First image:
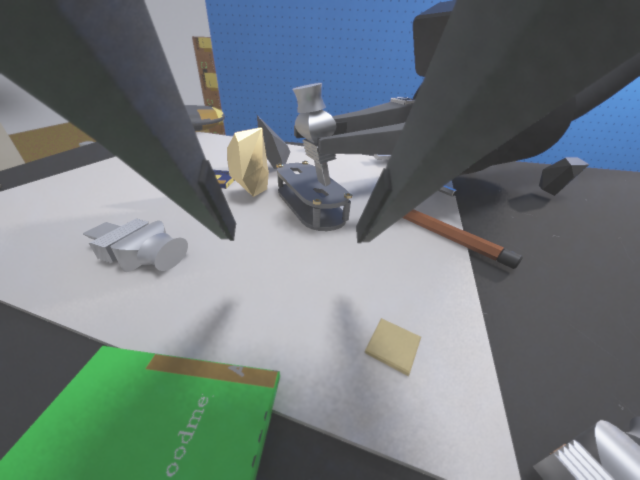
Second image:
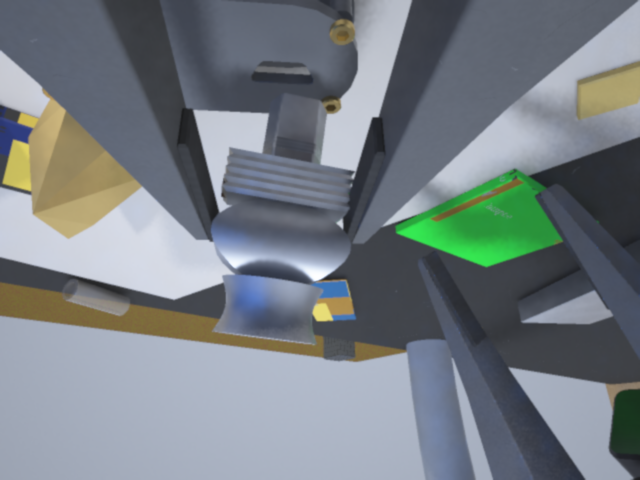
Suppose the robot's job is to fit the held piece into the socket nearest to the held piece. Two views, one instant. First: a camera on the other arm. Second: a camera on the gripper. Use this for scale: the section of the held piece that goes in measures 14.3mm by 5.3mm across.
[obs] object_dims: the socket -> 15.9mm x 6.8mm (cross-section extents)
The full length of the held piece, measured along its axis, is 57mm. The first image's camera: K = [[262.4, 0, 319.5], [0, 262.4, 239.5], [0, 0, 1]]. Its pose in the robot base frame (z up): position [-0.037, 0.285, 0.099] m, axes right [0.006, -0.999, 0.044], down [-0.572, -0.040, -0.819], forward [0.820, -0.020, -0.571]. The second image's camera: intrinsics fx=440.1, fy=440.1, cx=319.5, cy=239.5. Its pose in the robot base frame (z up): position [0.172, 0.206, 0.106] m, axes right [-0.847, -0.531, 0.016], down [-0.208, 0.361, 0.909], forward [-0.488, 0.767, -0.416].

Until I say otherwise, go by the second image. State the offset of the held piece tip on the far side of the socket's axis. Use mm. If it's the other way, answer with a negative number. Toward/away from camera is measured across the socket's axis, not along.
0.3
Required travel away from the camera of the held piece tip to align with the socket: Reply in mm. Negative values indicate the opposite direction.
-0.3
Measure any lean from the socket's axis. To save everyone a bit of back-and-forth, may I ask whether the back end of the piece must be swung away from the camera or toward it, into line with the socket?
Toward
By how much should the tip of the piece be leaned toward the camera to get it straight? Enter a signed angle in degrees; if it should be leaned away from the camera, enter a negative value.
-11°
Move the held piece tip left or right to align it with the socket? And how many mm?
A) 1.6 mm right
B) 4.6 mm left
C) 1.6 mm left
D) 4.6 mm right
B
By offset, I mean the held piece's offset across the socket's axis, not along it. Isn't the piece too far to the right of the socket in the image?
Yes
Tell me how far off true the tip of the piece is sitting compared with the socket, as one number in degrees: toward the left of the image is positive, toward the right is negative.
-7°
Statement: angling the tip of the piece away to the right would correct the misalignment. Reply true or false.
false
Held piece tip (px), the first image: (324, 182)
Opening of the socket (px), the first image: (321, 192)
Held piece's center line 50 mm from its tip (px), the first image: (309, 100)
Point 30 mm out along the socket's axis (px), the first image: (323, 148)
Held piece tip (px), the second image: (300, 101)
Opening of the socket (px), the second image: (282, 72)
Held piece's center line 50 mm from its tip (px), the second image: (270, 305)
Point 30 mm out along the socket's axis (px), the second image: (280, 173)
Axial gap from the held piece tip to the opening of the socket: 8.9 mm
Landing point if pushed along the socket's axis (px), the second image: (300, 74)
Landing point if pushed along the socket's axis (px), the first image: (324, 194)
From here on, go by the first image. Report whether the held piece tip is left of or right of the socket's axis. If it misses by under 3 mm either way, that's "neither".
neither
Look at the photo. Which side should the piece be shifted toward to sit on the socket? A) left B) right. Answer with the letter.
A
